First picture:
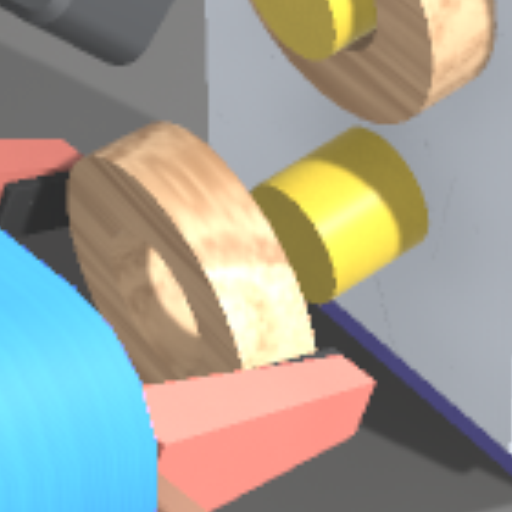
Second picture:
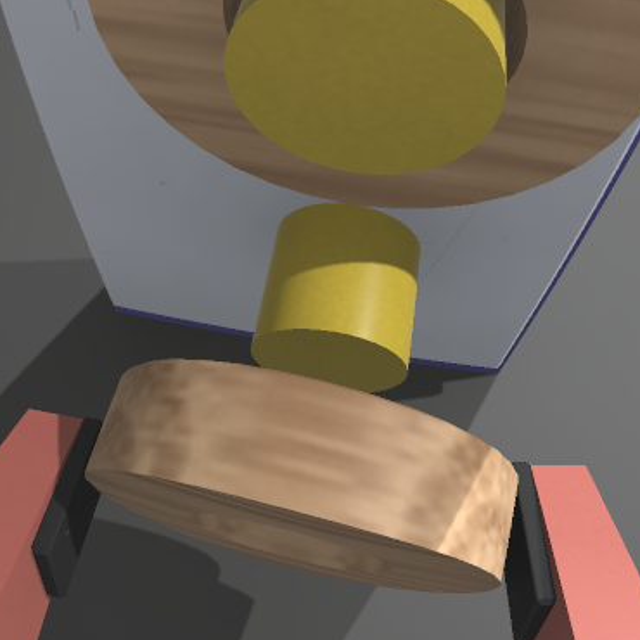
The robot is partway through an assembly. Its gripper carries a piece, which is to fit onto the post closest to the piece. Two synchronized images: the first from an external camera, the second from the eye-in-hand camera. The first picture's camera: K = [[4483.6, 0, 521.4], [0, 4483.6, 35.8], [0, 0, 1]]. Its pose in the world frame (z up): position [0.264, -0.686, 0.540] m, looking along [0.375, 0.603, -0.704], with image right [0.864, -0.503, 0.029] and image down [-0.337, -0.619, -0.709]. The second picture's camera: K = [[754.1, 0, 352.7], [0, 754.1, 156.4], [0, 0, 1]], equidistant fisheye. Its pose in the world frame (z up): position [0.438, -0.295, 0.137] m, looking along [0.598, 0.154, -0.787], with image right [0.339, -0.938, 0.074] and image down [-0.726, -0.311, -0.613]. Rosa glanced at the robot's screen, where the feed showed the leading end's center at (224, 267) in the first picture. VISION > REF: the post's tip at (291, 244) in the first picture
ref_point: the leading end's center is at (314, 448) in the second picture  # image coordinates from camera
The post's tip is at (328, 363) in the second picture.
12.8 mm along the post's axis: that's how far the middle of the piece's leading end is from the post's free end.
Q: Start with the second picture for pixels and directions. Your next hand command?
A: Swing the piece's rear end 5 deg right, pivoting on its leading end. Shift the piece 4 mm away from the camera. Then guide it straight on.
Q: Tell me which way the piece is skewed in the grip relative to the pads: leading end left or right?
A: right
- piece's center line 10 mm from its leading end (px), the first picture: (167, 297)
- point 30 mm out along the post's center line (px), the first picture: (133, 343)
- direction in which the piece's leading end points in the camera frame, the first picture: [0.80, -0.41, 0.44]
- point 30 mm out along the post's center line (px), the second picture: (289, 593)
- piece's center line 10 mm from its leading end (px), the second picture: (292, 528)
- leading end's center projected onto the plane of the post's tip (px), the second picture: (331, 351)
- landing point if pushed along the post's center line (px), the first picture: (291, 225)
